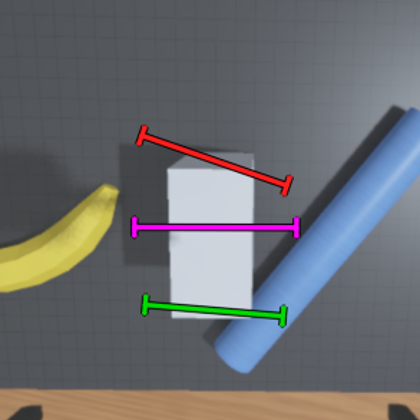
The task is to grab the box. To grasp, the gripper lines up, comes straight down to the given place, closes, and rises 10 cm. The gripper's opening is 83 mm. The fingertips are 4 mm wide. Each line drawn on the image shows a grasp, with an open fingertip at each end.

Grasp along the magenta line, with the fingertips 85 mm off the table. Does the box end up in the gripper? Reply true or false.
true
